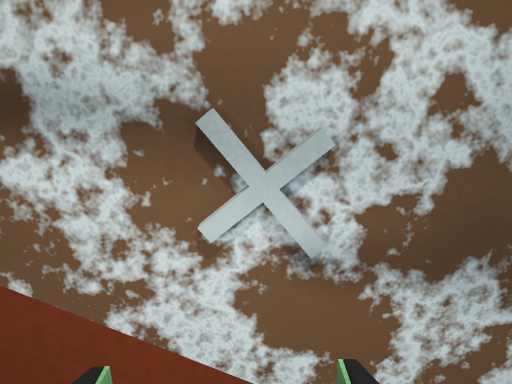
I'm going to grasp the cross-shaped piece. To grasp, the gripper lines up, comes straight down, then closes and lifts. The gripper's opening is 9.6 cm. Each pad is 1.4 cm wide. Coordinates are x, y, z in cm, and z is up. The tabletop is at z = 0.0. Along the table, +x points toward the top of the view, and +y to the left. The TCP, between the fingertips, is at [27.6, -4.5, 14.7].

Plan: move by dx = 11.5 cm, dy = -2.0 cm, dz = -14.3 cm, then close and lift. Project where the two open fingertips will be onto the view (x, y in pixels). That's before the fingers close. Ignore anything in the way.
[199, 102] and [326, 98]

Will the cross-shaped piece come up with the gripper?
No.

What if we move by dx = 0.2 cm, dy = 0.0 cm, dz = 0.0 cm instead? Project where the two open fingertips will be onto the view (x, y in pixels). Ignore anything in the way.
[111, 374] and [337, 367]

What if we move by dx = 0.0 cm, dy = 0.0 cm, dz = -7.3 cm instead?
[158, 287] and [308, 283]

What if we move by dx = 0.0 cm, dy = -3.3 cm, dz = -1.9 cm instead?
[197, 347] and [395, 341]

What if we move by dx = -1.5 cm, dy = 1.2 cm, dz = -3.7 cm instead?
[121, 348] and [297, 343]

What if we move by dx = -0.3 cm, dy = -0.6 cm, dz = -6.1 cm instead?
[163, 303] and [321, 298]

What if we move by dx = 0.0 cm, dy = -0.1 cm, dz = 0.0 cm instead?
[115, 379] and [339, 372]
